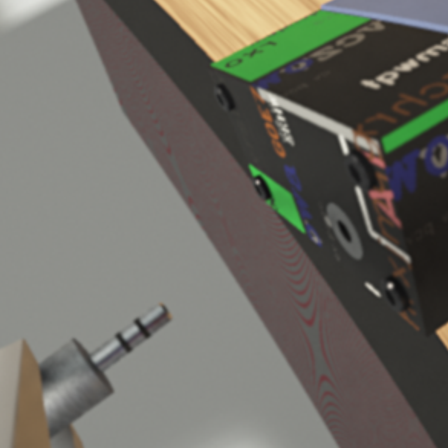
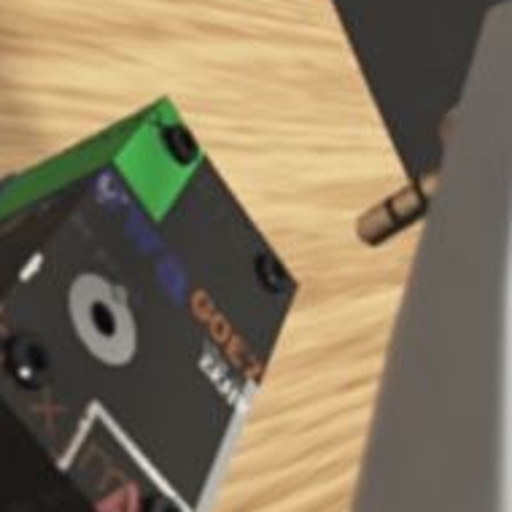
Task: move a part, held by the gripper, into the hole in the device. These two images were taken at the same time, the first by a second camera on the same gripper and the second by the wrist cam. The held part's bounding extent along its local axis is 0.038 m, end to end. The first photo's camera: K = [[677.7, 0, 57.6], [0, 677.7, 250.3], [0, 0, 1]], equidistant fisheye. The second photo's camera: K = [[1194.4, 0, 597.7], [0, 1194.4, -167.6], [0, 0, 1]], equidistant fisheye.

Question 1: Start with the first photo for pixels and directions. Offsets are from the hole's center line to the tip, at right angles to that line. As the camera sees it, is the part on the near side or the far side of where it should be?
the near side
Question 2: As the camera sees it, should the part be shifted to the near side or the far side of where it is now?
the far side
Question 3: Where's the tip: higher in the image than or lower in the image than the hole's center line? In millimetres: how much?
Higher, 3.0 mm
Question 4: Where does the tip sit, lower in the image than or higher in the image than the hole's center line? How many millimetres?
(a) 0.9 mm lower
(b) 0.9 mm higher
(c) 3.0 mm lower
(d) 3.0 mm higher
d
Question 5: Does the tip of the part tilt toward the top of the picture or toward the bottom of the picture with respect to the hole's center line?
Up
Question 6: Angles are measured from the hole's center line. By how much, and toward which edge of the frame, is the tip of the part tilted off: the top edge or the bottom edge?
9.1° toward the top edge
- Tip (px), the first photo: (167, 309)
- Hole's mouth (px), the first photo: (344, 231)
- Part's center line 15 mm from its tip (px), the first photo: (88, 369)
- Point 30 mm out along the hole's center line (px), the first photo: (180, 324)
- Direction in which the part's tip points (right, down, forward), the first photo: [0.79, -0.61, -0.06]
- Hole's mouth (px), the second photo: (102, 319)
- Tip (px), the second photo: (364, 233)
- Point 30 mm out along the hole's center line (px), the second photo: (337, 211)
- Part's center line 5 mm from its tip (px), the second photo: (403, 209)
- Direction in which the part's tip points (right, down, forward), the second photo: [-0.80, 0.58, 0.17]
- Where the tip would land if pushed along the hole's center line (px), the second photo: (123, 341)
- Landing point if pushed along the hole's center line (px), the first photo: (337, 213)
